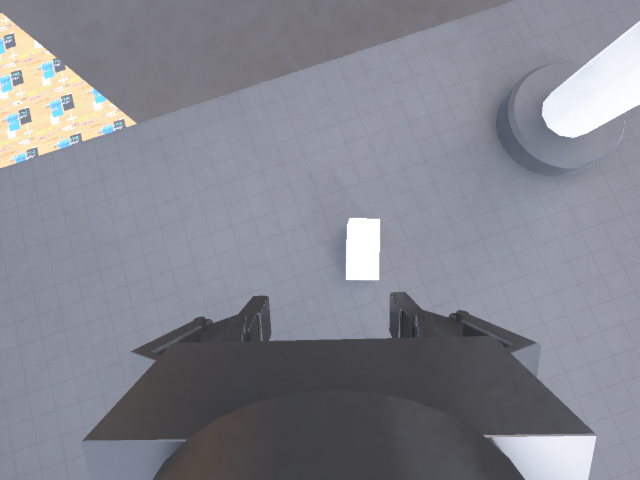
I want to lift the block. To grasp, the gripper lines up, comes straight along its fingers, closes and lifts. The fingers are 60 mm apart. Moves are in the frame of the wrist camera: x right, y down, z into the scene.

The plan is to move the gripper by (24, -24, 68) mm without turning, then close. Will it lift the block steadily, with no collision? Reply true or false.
true

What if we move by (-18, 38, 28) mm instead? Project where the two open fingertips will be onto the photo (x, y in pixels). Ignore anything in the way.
(248, 366) and (347, 364)

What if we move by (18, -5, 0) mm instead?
(306, 305) and (426, 302)

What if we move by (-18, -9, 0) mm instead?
(235, 296) and (354, 293)
